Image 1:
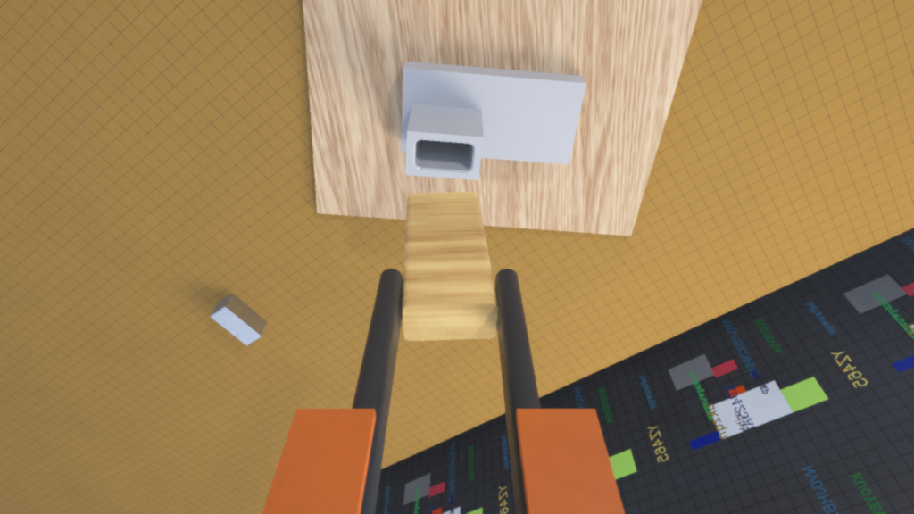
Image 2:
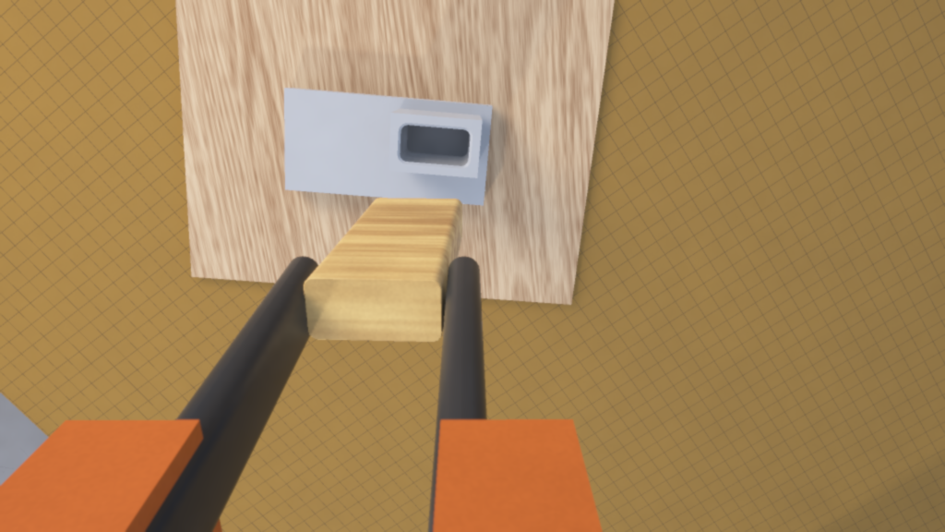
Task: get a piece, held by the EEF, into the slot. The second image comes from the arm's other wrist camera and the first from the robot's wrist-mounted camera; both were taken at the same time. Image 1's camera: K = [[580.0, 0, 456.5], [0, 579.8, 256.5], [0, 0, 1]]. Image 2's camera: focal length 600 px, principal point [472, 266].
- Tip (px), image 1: [442, 207]
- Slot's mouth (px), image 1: [443, 156]
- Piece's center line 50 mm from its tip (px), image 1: [447, 277]
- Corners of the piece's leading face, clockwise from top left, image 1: [406, 193], [478, 191], [477, 221], [408, 223]
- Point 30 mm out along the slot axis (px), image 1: [442, 182]
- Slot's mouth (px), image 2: [434, 145]
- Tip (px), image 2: [418, 219]
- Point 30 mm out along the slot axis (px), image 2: [431, 153]
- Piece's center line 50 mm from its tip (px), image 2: [392, 272]
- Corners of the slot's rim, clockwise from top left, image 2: [400, 124], [470, 130], [467, 167], [399, 161]
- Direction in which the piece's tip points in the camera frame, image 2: [0.04, -0.33, 0.94]
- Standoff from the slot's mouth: 80.3 mm
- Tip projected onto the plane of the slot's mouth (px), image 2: [430, 179]
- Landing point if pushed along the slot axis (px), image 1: [447, 129]

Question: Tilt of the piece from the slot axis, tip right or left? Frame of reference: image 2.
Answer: Right

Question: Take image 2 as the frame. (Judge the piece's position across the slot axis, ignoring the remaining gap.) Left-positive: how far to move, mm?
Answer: -2.0 mm

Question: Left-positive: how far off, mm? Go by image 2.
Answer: 2.0 mm

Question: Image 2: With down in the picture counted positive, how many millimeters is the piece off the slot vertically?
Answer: 15.1 mm

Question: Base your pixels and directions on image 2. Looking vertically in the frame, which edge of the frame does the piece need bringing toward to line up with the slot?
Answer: The top edge

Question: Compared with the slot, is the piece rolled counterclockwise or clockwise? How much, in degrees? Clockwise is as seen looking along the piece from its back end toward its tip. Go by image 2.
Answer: Counterclockwise, 4.6°

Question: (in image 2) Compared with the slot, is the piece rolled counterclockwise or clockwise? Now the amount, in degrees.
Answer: Counterclockwise, 4.6°

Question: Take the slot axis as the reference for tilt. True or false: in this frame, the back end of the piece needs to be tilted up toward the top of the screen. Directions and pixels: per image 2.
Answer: True

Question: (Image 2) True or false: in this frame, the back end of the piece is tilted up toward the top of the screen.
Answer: False

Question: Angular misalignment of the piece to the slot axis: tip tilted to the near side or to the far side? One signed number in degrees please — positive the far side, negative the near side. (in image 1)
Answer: 2.4

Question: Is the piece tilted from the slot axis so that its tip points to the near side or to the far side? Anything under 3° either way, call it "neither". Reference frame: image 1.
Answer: neither

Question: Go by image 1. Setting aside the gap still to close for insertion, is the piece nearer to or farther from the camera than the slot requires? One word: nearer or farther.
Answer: nearer

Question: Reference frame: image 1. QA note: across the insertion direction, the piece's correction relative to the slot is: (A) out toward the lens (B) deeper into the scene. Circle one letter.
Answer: B
